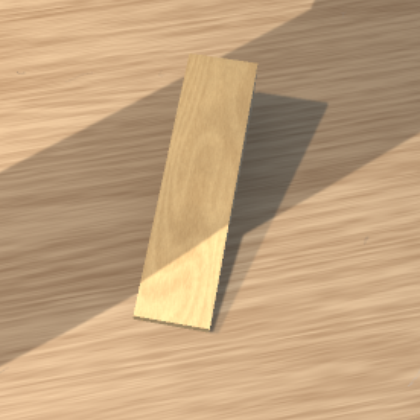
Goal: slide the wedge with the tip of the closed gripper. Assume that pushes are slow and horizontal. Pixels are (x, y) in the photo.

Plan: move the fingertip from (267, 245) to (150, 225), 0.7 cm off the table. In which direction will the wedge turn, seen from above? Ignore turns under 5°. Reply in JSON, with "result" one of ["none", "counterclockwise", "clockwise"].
{"result": "clockwise"}
